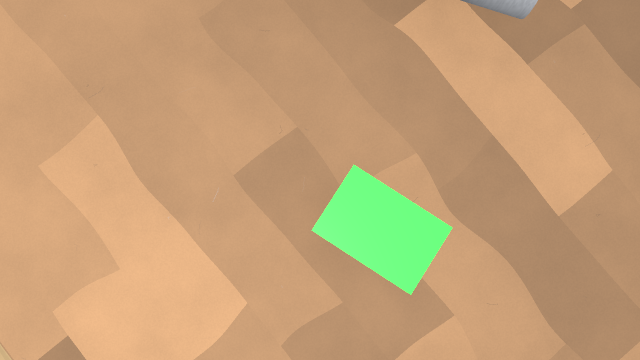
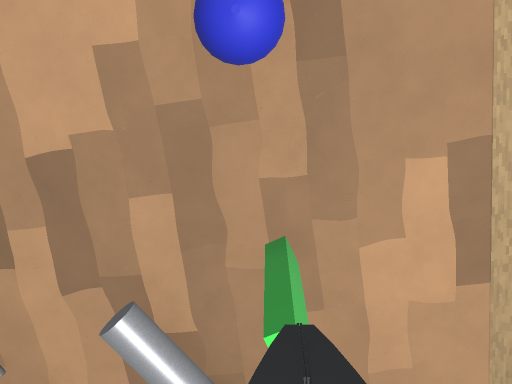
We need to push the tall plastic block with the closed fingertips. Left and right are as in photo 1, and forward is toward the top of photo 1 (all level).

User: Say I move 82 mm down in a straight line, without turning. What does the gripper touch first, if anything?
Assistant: Nothing
